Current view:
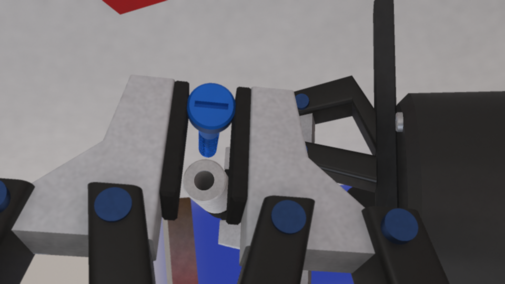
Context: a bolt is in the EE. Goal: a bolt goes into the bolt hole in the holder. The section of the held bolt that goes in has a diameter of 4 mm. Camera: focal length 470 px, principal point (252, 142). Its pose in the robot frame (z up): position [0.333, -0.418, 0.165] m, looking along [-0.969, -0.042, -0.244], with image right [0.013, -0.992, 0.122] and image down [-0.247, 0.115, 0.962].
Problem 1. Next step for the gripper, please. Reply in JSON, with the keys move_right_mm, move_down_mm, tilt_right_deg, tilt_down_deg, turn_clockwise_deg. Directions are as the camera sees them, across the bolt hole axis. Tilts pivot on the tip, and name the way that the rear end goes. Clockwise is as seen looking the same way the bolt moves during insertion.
{"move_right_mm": -3.9, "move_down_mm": 3.2, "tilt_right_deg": -11, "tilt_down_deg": -3, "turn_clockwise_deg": 0}
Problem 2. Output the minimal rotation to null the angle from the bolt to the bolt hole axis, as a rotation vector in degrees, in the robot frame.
[0, 4, 10]
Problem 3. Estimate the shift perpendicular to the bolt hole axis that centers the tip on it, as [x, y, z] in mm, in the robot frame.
[-0.2, 4.3, 2.7]
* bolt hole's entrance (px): (204, 180)
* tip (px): (207, 149)
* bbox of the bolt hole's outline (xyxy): [194, 170, 214, 190]
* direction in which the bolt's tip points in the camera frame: [-0.11, 0.23, 0.97]
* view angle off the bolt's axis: 12.6°
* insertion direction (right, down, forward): [0.08, 0.28, 0.96]
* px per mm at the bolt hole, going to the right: 3.9
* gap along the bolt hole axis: 18.3 mm
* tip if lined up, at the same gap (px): (189, 163)
